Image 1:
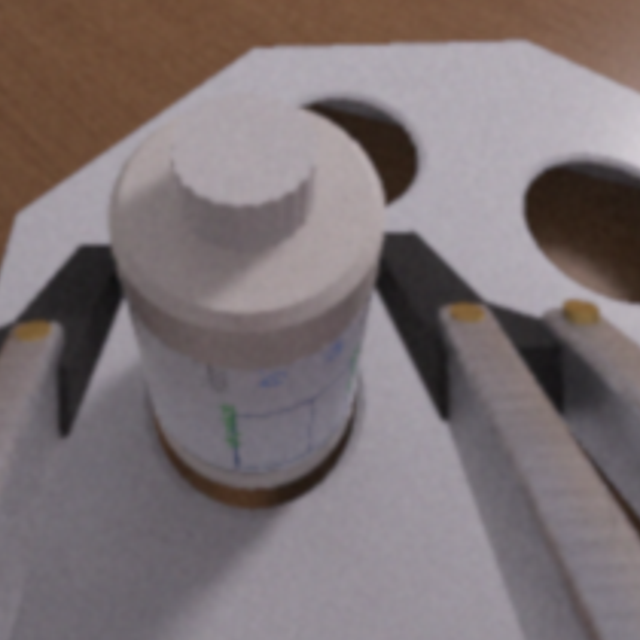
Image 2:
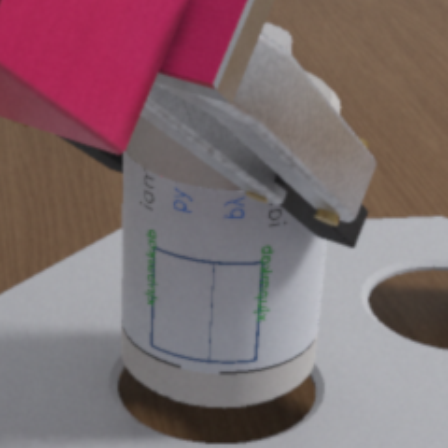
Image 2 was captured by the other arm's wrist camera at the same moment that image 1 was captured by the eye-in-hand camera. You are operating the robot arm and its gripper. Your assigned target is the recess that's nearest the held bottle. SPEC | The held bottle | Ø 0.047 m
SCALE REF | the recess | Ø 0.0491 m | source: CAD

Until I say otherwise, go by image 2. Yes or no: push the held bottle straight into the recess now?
Yes. It's lined up and straight, so slide it straight in.
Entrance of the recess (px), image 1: x=253, y=387
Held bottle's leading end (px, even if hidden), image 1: x=252, y=375
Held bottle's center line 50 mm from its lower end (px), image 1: x=248, y=256
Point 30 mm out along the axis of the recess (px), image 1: x=251, y=326
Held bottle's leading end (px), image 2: x=218, y=357
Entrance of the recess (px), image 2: x=218, y=381
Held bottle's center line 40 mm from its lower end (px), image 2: x=227, y=209
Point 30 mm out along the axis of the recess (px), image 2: x=224, y=274
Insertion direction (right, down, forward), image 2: [-0.10, 0.88, 0.47]
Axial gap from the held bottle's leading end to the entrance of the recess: 7.0 mm
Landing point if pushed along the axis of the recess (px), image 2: x=217, y=381
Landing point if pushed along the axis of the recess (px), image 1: x=253, y=388

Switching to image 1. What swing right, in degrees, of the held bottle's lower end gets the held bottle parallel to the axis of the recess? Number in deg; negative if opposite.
0
